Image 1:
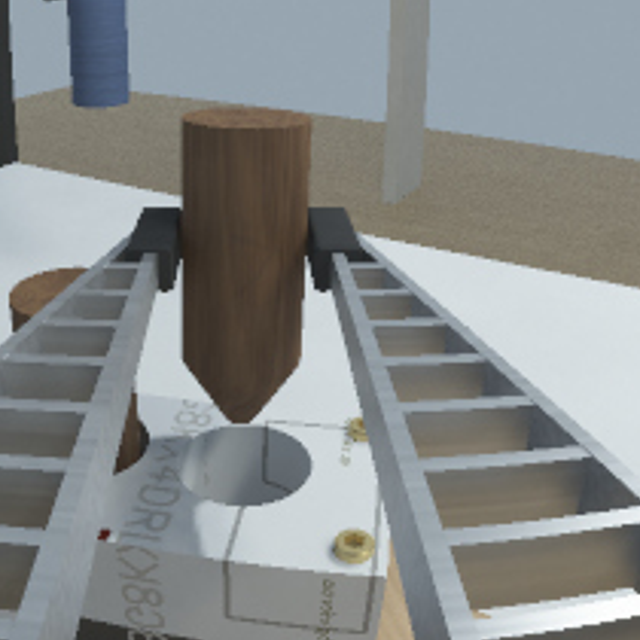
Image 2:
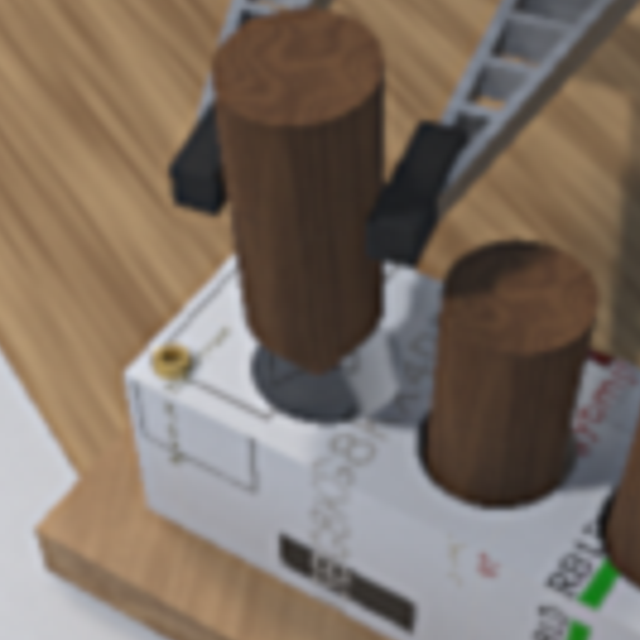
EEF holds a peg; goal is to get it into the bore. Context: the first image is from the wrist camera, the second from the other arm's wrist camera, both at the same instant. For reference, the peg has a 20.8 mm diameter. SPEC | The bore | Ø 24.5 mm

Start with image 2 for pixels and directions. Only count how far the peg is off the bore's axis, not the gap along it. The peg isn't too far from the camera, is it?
No, it isn't.

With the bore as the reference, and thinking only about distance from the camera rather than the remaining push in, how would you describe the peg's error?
Closer to the camera than the target

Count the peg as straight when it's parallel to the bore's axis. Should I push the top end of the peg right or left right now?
Right

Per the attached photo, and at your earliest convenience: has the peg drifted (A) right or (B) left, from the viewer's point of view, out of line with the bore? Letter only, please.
B

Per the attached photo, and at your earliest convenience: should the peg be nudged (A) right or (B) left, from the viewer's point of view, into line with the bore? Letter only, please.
A

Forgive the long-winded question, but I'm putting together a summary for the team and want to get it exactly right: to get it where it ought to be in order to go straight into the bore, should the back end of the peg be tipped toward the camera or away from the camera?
Away

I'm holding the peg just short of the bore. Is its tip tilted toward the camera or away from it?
Away from the camera.

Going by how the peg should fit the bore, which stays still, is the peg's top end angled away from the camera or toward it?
The top end is angled 2.4 degrees toward the camera.
